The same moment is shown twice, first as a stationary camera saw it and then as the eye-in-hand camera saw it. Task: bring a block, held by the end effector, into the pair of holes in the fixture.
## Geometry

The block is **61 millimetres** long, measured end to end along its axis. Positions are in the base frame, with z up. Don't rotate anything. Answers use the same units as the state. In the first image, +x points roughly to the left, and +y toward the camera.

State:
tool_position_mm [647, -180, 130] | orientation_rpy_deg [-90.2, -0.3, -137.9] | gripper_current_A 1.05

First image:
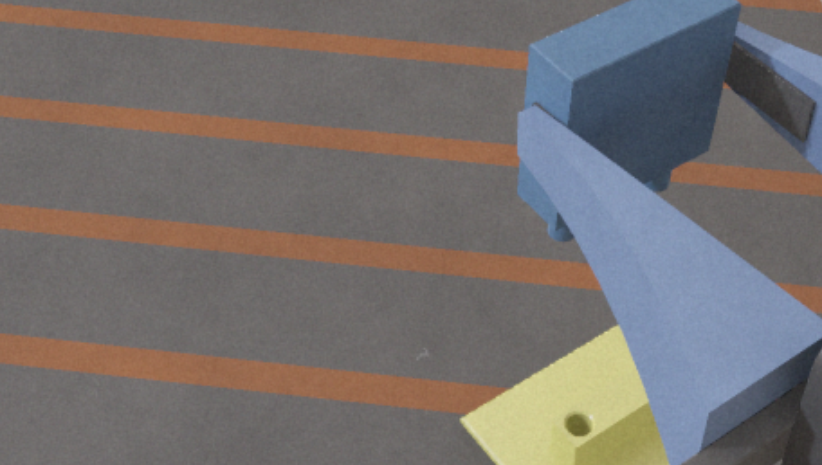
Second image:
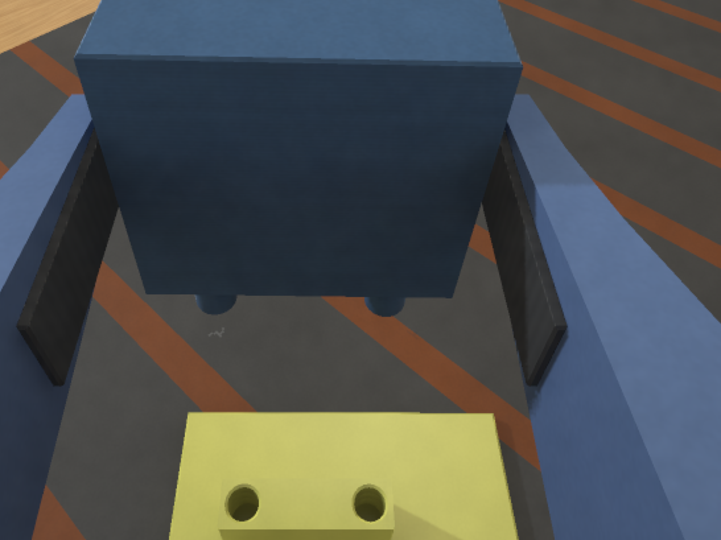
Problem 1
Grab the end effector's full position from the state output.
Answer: [647, -180, 130]
